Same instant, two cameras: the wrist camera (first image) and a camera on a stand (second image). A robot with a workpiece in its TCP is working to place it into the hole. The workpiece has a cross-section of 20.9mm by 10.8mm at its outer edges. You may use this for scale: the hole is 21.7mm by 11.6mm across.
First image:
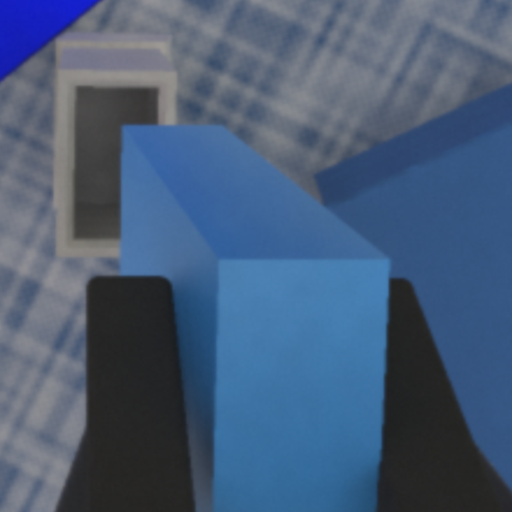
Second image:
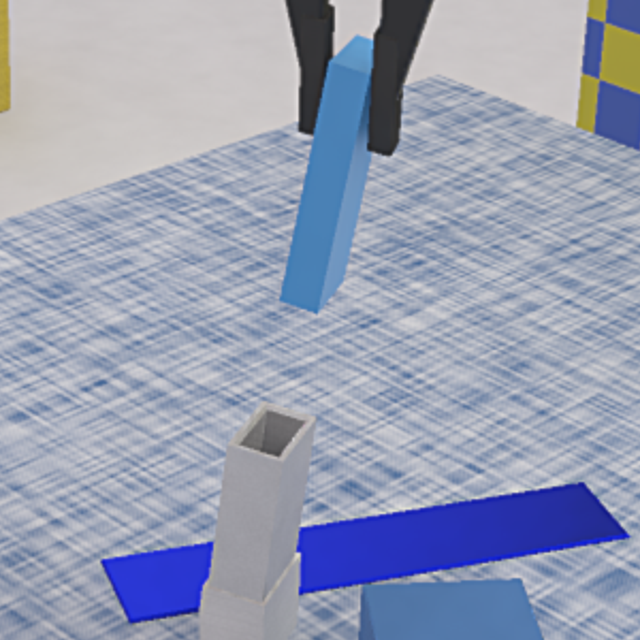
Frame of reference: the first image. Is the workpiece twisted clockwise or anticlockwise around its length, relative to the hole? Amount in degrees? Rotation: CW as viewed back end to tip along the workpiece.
Anticlockwise, 1°
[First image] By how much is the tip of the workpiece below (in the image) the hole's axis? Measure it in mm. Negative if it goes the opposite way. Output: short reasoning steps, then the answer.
Tip at [170, 219], hole at [115, 164]
Gap along the axis ≈ 45.0 mm
Pushed straight in, it lands at [150, 161]
Its miss has a component of 3.2 px toward the top of the picture
Scale that way ≈ 7.11 px/mm
Offset = 3.2 / 7.11 = 0.5 mm
So: -0.5
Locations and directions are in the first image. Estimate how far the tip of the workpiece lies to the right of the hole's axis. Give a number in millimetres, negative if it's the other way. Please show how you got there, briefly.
Tip at [170, 219], hole at [115, 164]
Gap along the axis ≈ 45.0 mm
Pushed straight in, it lands at [150, 161]
Its miss has a component of 35.2 px to the right
Scale that way ≈ 7.21 px/mm
Offset = 35.2 / 7.21 = 4.9 mm
So: 4.9
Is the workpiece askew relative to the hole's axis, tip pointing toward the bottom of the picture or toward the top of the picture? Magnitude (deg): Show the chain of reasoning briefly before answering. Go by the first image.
Tip at [170, 219]
50 mm back along its center line: [247, 339]
If it were straight, that would be at [208, 335]
The difference has a component of 4.1 px toward the bottom of the picture
At about 12.65 px/mm, that's 4.1 / 12.65 = 0.3 mm
Its back end leans asin(0.3 / 50) = 0° that way
So: 0°
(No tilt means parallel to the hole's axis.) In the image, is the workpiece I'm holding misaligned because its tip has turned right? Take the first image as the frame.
No
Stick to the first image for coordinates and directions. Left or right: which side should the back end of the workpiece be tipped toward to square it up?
Left
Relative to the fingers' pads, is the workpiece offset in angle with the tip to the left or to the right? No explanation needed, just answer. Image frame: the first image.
Left
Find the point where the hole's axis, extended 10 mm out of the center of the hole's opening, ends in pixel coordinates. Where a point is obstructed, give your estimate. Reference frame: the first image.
[117, 175]
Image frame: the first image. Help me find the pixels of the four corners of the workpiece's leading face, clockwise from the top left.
[121, 124], [221, 124], [216, 311], [119, 312]
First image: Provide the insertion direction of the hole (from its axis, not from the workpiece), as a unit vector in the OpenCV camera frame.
[0.01, -0.17, 0.99]
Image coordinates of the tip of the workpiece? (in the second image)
[311, 291]
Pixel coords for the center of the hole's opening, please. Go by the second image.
[272, 430]
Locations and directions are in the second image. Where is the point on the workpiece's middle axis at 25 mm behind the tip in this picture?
[329, 208]
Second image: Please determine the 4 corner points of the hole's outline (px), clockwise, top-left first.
[267, 406], [306, 418], [278, 455], [238, 442]
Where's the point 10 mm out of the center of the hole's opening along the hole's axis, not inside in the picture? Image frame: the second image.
[277, 399]
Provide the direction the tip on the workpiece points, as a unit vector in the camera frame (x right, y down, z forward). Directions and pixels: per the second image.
[-0.20, 0.85, 0.48]
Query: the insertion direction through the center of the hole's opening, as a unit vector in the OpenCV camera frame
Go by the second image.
[-0.14, 0.87, 0.46]
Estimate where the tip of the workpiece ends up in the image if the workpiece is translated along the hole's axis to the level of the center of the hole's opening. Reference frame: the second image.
[290, 434]
